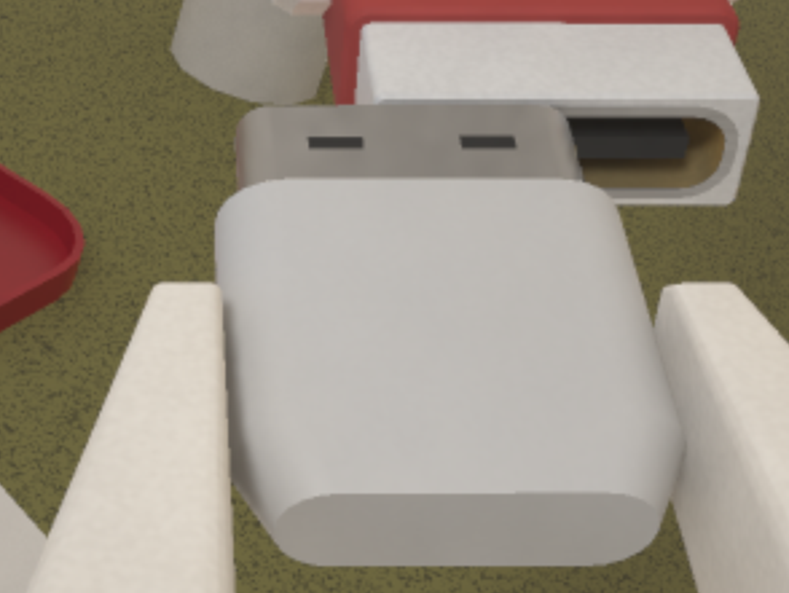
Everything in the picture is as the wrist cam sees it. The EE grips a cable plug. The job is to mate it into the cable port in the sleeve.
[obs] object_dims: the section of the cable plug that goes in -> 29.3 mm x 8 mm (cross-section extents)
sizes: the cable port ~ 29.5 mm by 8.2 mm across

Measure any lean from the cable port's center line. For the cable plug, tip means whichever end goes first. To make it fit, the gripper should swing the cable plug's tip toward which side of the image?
Left
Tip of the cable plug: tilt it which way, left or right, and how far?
2° to the left
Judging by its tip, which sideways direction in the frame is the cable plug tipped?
Right
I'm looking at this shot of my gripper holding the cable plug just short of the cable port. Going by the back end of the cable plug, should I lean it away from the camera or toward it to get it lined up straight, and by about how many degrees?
Toward the camera, 6°
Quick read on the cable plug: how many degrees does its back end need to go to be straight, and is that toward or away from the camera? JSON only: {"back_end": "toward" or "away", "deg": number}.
{"back_end": "toward", "deg": 6}
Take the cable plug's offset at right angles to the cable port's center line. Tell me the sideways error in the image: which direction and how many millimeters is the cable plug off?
Left, 13.1 mm
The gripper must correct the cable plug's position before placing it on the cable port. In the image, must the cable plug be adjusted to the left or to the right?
To the right
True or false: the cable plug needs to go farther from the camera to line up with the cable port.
True
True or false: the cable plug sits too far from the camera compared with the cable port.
False
